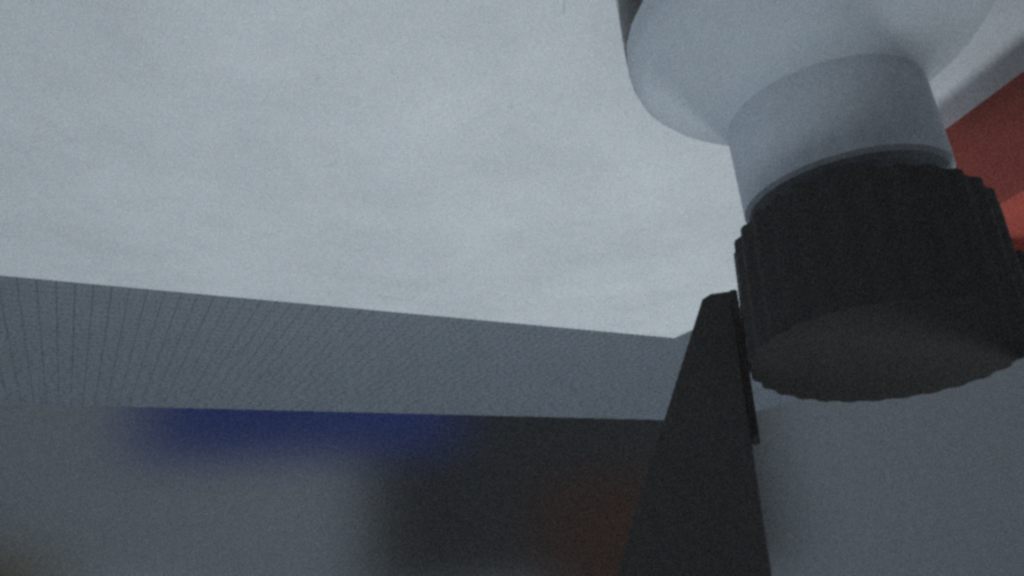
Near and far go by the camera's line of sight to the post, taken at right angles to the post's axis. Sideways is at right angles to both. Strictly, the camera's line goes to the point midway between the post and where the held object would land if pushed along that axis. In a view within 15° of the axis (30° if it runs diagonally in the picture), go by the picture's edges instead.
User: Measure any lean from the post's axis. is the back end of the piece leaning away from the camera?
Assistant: no

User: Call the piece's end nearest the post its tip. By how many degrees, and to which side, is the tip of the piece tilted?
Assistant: 2.4° to the right

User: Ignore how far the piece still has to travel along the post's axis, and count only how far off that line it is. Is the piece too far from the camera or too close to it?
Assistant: Too close to the camera, by 2 mm.

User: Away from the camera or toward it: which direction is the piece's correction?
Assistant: Away from the camera.

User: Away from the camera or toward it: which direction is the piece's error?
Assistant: Toward the camera.
